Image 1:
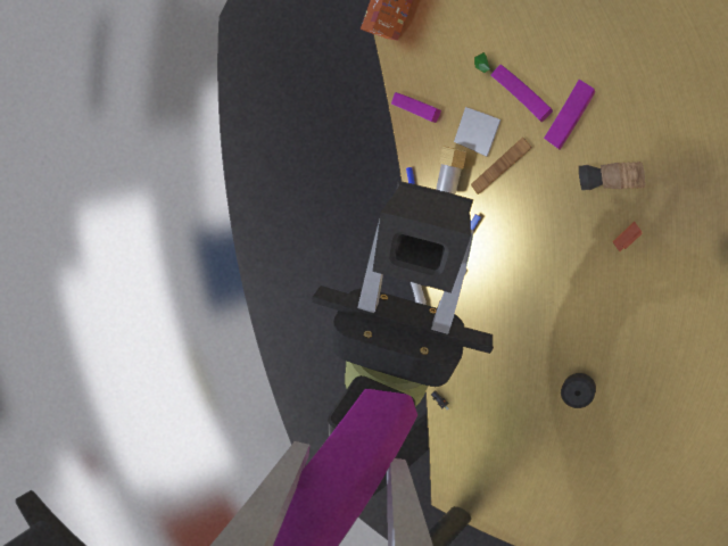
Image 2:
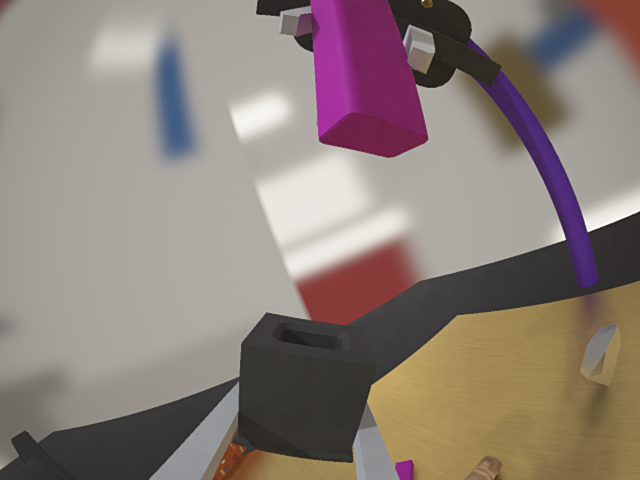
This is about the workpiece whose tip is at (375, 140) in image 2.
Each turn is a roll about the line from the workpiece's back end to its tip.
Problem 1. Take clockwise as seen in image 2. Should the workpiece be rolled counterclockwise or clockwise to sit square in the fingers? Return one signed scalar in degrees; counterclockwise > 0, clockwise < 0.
+28

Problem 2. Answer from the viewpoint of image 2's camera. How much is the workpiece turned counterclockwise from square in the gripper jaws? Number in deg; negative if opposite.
-28

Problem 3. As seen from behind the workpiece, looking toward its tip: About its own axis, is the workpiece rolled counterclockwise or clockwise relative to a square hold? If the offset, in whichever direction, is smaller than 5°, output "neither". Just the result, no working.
Counterclockwise

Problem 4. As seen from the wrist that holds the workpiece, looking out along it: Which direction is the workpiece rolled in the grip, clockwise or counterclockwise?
Counterclockwise
